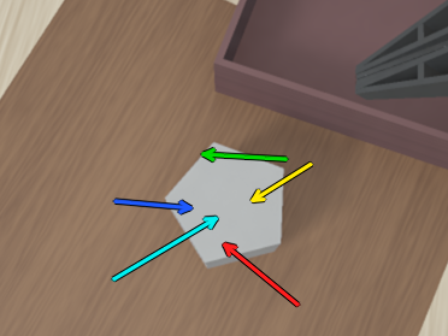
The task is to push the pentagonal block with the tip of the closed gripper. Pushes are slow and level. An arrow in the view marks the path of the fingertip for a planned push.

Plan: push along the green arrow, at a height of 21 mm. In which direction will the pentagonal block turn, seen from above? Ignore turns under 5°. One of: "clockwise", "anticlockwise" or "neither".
anticlockwise
